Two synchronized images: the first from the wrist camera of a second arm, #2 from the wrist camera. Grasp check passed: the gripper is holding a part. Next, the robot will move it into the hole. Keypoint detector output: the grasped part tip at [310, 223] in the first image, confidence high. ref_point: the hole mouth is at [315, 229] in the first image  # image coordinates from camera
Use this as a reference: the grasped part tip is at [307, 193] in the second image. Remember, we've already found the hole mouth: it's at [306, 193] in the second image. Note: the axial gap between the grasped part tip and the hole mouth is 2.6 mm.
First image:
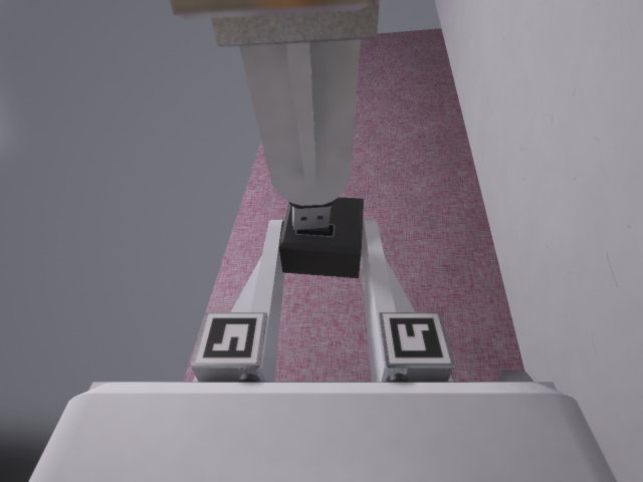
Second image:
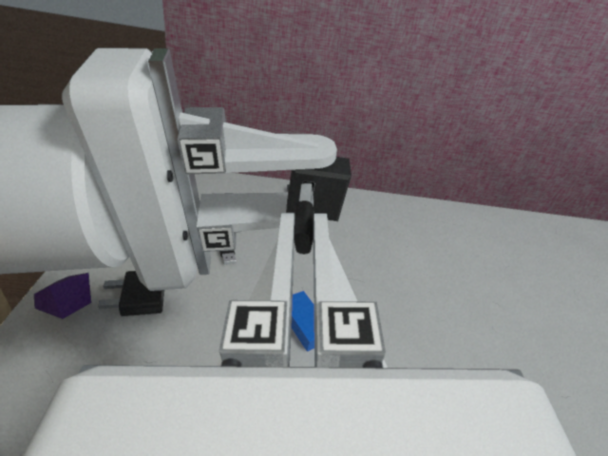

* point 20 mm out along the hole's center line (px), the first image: [313, 186]
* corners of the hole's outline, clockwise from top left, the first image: [298, 222], [334, 225], [332, 236], [296, 233]
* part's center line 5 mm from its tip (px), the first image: [311, 214]
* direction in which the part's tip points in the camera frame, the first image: [-0.07, 0.59, 0.81]
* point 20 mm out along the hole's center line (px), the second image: [306, 221]
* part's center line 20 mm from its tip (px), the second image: [304, 225]
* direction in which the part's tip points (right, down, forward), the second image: [0.07, -0.74, 0.67]
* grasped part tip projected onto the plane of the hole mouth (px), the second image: [307, 190]
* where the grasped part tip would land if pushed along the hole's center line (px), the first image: [310, 229]

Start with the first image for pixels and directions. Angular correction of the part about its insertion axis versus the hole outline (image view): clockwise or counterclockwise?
clockwise

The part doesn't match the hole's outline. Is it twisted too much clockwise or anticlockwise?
anticlockwise

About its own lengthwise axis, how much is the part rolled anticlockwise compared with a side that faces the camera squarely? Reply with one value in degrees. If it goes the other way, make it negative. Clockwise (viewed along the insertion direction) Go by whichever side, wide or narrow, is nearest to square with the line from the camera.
10

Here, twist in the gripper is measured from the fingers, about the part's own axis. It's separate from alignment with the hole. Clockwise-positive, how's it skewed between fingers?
-6°

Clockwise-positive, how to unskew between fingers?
+6°
